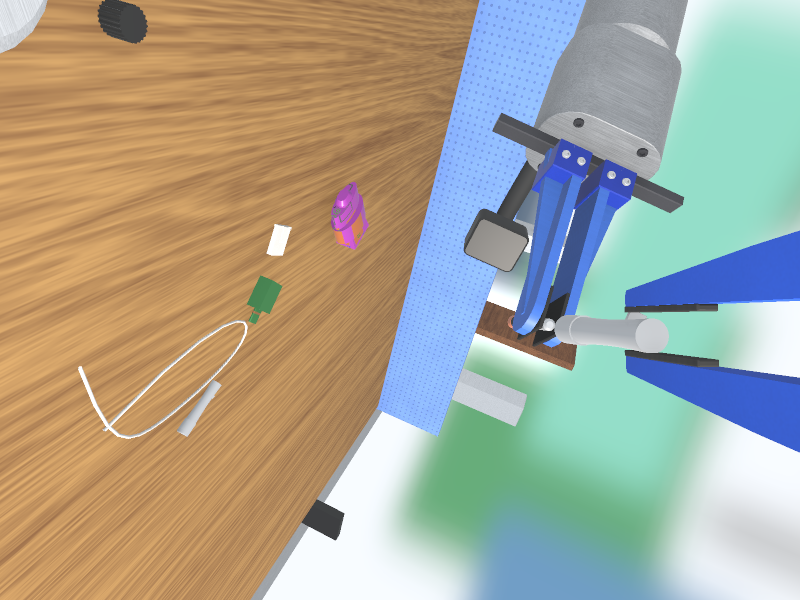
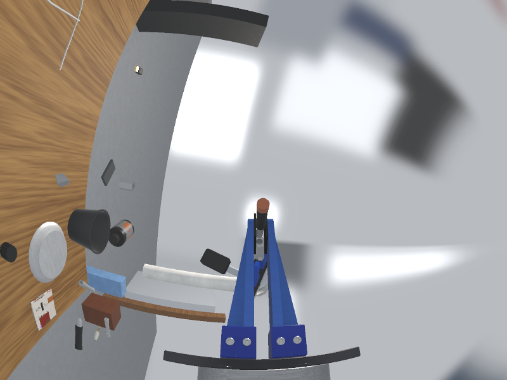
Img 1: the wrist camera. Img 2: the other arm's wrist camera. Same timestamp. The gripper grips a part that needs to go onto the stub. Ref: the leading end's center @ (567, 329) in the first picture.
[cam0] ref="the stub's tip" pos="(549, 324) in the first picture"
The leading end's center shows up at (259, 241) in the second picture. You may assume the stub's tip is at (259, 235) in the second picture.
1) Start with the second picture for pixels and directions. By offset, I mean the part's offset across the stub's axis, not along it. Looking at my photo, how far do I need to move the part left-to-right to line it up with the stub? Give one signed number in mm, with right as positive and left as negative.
-1 mm
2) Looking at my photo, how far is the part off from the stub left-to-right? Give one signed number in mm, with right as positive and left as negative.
+1 mm
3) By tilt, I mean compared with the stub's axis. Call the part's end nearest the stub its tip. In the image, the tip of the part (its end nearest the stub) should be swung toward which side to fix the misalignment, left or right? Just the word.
right
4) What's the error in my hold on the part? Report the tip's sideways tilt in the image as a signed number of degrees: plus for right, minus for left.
-3°
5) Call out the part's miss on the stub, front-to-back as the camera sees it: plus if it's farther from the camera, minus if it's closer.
+1 mm
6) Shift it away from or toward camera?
Toward
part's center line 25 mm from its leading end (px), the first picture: (600, 331)
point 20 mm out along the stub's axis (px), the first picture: (568, 326)
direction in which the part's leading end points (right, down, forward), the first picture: [-0.10, 0.02, 0.99]
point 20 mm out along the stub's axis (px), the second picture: (258, 243)
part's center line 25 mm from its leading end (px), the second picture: (259, 249)
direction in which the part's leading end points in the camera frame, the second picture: [-0.03, -0.55, -0.84]
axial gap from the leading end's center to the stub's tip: 18 mm
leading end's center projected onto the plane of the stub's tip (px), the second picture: (260, 234)
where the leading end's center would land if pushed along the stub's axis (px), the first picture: (551, 327)
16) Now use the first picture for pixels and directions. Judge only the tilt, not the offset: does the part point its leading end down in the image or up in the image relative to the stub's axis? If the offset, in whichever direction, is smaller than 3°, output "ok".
ok
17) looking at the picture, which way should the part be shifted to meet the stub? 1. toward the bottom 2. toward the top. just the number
2
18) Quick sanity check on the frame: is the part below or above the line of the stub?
Below
